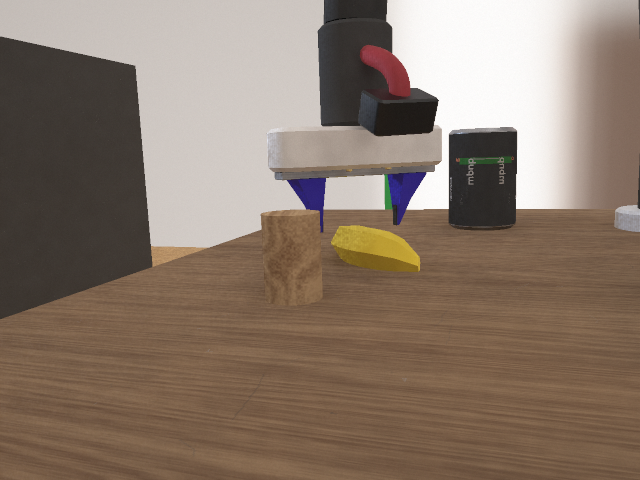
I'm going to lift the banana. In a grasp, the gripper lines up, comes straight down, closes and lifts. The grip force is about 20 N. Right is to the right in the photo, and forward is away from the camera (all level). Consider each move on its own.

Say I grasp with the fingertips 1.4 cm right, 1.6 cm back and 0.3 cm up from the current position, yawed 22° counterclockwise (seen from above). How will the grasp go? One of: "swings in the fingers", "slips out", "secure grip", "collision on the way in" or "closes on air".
closes on air

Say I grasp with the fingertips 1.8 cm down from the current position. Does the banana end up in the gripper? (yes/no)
yes

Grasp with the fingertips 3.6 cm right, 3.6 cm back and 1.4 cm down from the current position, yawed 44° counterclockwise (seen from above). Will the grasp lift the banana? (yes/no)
no

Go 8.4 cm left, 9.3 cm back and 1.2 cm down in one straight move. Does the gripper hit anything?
Yes

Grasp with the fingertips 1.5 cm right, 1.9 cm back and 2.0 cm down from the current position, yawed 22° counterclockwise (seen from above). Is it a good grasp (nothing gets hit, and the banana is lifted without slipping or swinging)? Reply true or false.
true

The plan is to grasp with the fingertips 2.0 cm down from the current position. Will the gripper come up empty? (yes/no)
no

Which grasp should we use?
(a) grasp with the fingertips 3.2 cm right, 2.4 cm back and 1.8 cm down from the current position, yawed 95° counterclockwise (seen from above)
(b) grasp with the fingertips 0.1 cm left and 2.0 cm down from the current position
(b)

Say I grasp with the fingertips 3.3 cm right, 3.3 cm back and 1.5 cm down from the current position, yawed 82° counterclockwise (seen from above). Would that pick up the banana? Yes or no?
No

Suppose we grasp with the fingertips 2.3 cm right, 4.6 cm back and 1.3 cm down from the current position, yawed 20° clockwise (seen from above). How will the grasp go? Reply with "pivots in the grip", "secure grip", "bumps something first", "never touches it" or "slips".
never touches it
